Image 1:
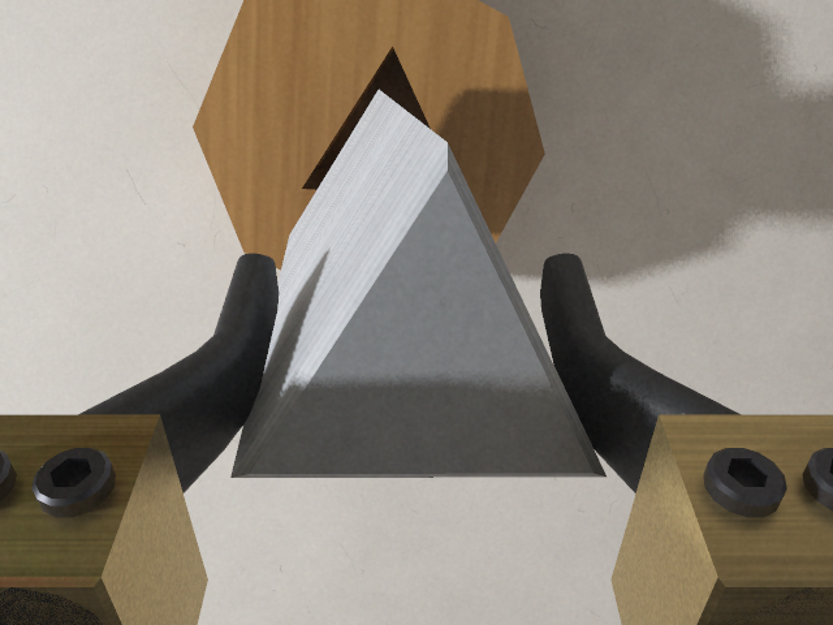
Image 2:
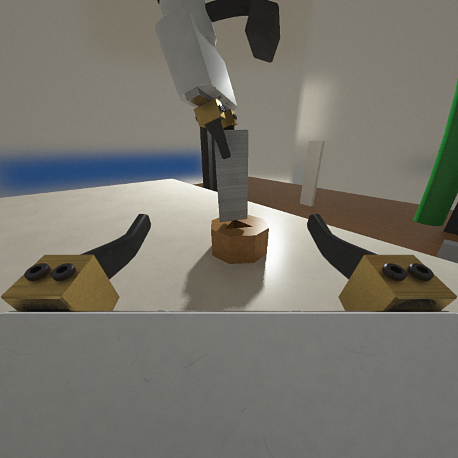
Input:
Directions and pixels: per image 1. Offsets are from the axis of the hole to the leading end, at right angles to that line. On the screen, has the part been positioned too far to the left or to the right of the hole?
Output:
It has been positioned too far to the left.
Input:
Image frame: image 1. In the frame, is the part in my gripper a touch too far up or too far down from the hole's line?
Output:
down
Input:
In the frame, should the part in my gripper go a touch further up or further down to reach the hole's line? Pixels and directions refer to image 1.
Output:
up
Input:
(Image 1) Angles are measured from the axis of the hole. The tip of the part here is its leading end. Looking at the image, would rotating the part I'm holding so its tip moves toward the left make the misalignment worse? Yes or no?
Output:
Yes
